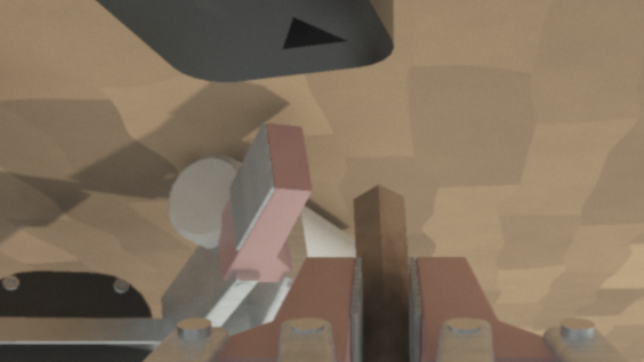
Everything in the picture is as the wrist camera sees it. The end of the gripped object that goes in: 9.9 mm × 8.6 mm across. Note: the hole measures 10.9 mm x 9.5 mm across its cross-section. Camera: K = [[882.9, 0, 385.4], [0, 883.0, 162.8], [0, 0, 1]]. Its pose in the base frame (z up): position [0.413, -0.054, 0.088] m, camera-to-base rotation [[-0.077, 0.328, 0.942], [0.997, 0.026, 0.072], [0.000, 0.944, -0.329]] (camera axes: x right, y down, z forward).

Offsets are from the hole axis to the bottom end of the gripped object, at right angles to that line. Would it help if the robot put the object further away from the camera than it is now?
No
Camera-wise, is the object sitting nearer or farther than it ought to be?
farther
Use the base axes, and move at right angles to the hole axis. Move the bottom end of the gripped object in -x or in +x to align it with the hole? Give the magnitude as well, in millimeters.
-x, 39 mm
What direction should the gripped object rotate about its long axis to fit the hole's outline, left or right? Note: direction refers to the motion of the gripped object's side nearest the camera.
left
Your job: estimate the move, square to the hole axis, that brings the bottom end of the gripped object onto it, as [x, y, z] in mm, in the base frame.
[-38.8, -13.5, 0.0]
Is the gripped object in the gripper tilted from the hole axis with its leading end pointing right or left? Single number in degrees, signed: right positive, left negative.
-3
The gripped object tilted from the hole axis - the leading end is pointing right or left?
left
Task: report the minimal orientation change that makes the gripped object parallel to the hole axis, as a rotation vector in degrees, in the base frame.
[3, 0, 0]
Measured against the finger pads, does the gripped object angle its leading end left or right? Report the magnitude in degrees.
left, 3°
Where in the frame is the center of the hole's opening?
(308, 36)
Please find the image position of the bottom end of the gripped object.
(378, 193)
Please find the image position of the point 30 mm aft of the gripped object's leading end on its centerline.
(386, 353)
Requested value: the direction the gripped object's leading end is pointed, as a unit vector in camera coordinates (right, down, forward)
[-0.05, -0.94, 0.33]
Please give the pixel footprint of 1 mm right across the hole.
6.6
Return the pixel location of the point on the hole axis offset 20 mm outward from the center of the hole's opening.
(304, 159)
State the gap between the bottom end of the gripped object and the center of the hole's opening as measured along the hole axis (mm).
13 mm
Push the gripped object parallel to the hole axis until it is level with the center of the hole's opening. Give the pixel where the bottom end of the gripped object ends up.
(378, 130)
